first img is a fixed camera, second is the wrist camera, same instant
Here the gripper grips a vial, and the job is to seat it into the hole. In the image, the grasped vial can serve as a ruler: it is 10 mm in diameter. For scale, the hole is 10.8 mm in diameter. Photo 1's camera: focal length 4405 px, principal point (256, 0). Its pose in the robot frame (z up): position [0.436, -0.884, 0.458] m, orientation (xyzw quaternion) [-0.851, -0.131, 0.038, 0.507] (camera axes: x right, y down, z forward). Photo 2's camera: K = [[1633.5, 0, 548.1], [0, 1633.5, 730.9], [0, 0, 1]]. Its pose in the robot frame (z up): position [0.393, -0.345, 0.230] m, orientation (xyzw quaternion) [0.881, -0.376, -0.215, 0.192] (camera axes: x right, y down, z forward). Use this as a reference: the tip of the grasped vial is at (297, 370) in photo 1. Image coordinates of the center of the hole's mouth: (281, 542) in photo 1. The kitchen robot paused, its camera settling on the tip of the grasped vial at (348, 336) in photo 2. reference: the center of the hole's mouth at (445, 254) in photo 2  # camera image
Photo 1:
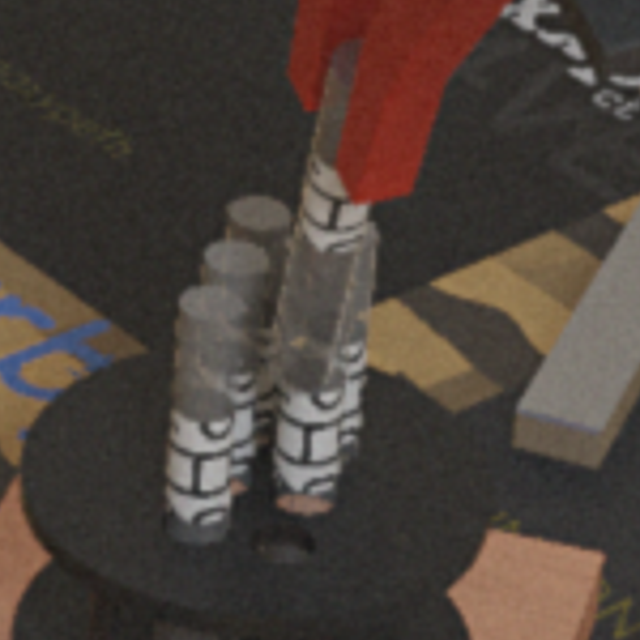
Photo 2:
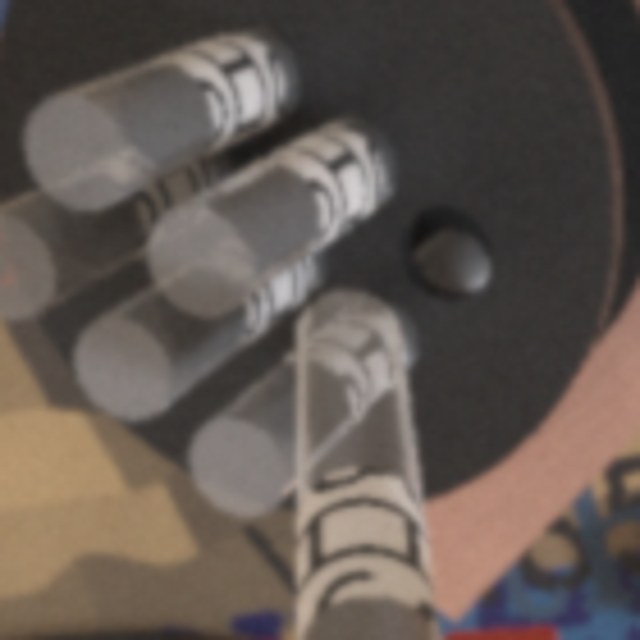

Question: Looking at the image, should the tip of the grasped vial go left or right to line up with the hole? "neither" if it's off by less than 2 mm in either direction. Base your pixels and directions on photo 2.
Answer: neither

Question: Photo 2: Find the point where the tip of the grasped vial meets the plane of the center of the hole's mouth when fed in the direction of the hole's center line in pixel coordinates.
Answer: (444, 251)

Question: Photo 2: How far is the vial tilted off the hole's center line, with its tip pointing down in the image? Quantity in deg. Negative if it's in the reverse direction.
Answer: -6

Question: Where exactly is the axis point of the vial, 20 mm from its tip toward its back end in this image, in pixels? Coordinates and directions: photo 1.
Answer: (315, 293)

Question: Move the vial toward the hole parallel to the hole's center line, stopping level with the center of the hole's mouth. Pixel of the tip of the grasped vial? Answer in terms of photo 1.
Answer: (282, 541)

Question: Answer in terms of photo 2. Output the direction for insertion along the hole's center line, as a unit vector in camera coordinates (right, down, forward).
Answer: [0.24, -0.50, 0.83]

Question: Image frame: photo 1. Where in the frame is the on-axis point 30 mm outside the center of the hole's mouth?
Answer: (295, 383)

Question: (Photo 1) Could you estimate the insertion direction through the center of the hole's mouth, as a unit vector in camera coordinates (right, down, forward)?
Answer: [-0.07, 0.87, 0.48]

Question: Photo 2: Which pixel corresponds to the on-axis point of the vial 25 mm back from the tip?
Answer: (356, 453)

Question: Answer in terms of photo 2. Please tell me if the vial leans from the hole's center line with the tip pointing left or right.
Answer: left

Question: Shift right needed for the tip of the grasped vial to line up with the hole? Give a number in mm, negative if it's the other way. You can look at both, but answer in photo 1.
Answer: -0.2
